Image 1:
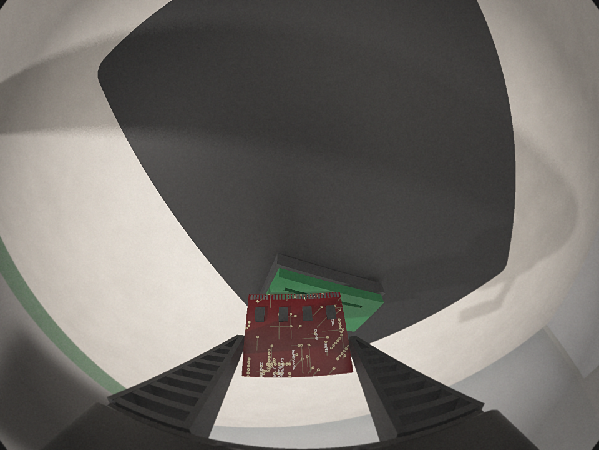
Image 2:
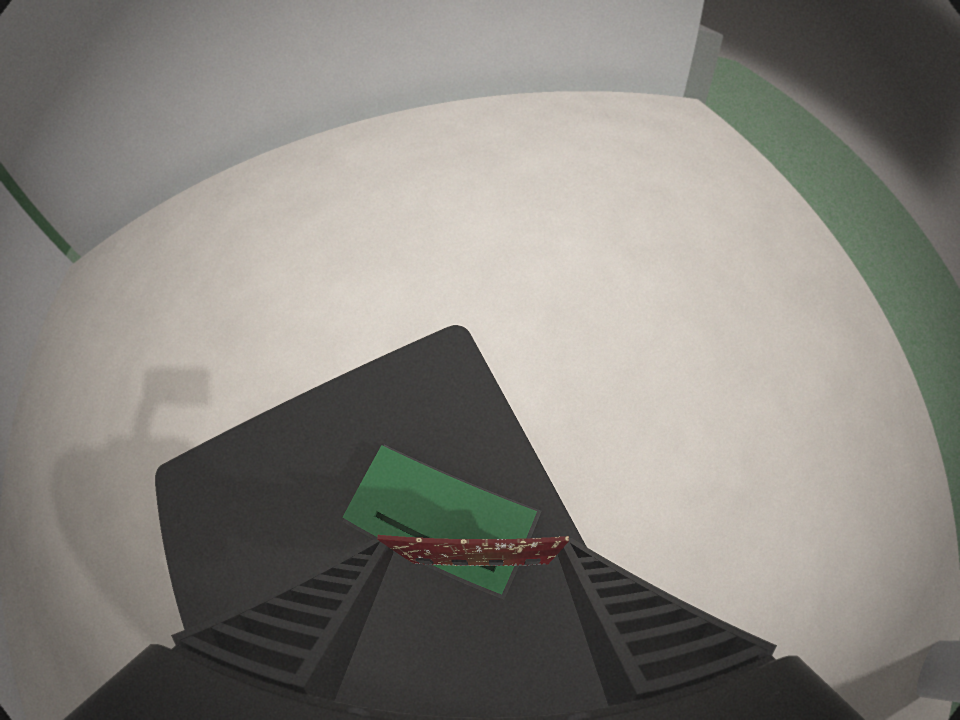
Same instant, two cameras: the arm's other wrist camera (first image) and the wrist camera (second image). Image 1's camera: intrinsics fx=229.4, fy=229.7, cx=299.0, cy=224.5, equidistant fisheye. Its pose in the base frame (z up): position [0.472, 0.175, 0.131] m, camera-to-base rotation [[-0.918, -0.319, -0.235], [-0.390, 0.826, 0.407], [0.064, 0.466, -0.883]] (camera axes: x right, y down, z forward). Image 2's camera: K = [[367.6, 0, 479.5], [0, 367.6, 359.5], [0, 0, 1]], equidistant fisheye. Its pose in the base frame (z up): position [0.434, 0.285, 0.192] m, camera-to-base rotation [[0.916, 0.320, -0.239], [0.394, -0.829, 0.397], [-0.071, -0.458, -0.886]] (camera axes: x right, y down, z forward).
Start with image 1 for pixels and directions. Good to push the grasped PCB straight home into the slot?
No. Swing the grasped PCB's back end 8° nearer to the camera, pivoting on its leading end. Turn it 23° clockwise, as seen from its back end. Move the grasped PCB 20.1 mm to the right and 11.4 mm further from the camera. Then guide it straight in.
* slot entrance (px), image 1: [326, 299]
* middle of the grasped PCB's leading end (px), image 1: [294, 294]
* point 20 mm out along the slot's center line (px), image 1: [329, 324]
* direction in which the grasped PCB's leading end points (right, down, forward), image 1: [-0.04, -0.64, 0.77]
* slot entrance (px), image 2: [432, 542]
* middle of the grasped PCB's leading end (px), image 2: [480, 564]
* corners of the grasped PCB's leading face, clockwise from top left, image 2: [415, 560], [546, 560], [546, 564], [415, 563]
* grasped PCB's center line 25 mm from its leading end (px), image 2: [476, 555]
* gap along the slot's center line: 2.5 mm
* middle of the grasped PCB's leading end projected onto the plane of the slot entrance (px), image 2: [480, 564]
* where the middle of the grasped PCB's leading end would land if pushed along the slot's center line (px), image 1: [294, 291]
